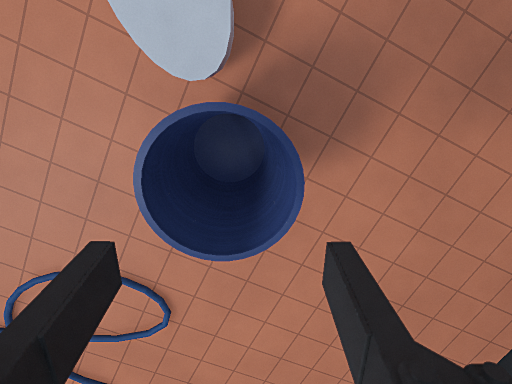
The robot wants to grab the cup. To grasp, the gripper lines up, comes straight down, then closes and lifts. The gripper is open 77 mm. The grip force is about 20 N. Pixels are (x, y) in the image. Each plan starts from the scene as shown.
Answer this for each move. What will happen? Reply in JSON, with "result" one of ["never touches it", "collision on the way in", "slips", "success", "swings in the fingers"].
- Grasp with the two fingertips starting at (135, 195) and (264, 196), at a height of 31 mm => {"result": "collision on the way in"}
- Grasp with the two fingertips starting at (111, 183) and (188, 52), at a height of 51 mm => {"result": "slips"}
